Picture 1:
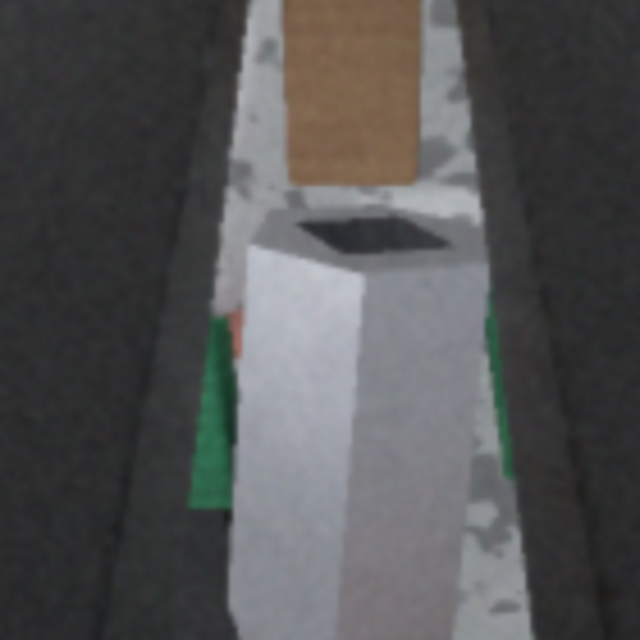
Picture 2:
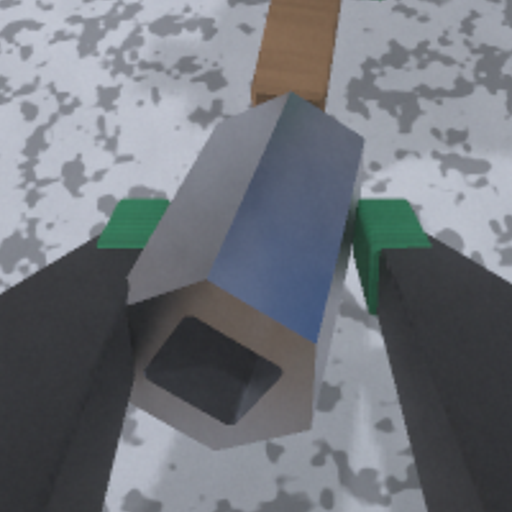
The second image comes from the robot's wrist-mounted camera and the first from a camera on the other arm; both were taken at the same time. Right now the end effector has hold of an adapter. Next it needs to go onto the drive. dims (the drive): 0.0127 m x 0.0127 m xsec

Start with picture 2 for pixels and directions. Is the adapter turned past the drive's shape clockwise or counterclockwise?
clockwise

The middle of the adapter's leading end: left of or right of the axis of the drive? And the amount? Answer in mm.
Right, 2 mm

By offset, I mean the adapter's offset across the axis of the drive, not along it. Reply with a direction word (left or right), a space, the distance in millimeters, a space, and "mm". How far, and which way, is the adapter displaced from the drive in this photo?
right 2 mm

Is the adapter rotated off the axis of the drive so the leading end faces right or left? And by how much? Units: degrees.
Right, 6 degrees

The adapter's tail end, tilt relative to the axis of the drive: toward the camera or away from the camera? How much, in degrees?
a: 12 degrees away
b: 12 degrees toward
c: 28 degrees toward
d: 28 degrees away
c

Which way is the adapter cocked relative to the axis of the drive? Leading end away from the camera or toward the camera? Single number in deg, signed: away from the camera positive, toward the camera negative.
28
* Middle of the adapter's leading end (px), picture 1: [373, 234]
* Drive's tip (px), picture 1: [352, 151]
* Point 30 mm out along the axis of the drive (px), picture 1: [352, 346]
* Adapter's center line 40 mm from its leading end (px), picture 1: [347, 565]
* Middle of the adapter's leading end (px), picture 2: [289, 167]
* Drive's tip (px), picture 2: [286, 115]
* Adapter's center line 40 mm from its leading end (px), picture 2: [230, 321]
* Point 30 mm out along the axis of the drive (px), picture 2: [257, 271]
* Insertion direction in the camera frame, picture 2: [0.16, -0.83, 0.54]
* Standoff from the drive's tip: 11 mm
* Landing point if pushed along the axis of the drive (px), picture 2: [299, 113]
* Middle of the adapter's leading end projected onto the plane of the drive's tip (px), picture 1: [374, 157]

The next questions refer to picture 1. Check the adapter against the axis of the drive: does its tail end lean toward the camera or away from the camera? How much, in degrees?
Toward, 29 degrees

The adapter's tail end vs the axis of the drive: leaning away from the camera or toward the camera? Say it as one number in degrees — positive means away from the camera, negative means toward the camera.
-29
